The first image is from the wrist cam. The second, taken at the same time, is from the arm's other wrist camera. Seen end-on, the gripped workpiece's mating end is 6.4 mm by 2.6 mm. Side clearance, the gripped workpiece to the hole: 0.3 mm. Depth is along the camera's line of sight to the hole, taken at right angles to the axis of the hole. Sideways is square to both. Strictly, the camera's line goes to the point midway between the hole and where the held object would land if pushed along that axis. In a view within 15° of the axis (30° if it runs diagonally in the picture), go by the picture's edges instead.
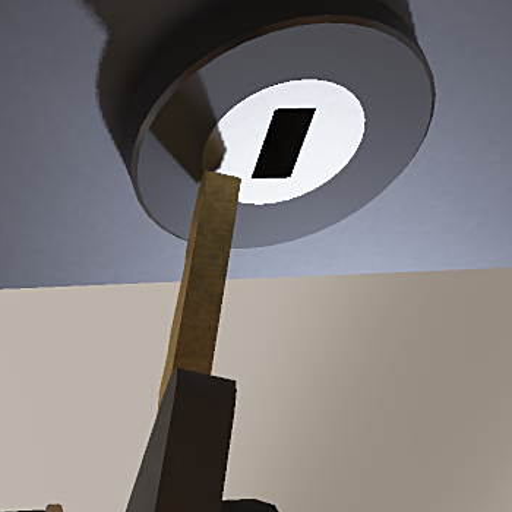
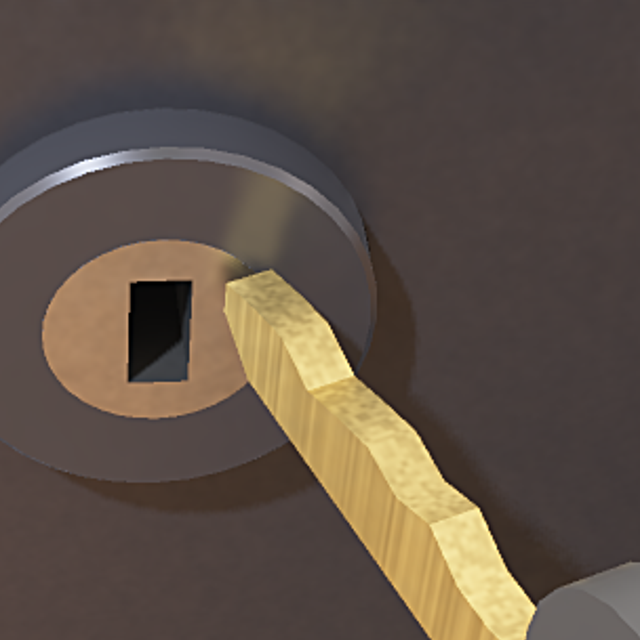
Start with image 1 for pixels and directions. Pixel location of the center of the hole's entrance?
(282, 143)

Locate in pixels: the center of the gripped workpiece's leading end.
(218, 182)

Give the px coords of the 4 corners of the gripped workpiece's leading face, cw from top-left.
(204, 169), (238, 176), (231, 195), (198, 188)

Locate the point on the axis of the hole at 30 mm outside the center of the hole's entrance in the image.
(407, 444)

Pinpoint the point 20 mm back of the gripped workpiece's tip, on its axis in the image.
(188, 360)

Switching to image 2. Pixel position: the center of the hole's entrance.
(159, 332)

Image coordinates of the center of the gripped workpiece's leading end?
(247, 290)

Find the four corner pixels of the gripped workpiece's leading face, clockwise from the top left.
(226, 283), (271, 269), (269, 297), (224, 311)

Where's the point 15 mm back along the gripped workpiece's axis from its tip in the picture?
(388, 483)

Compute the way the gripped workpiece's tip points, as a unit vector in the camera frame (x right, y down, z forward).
[-0.44, -0.73, 0.52]

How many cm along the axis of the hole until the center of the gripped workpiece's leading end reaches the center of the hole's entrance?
0.06 cm

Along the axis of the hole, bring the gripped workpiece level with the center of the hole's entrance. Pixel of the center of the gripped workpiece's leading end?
(246, 282)

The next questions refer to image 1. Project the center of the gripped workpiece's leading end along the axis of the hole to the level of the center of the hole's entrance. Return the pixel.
(216, 177)

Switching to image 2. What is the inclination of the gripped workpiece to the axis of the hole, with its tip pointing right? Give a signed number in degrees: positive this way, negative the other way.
-20.5

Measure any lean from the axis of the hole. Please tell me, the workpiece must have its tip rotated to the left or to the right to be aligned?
To the right.

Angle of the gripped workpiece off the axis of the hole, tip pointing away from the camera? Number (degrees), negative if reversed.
-4.6

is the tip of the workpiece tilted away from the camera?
no

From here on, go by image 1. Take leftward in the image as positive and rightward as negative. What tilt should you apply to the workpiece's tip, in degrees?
17.4°

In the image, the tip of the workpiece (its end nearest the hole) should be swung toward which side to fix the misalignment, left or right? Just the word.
left
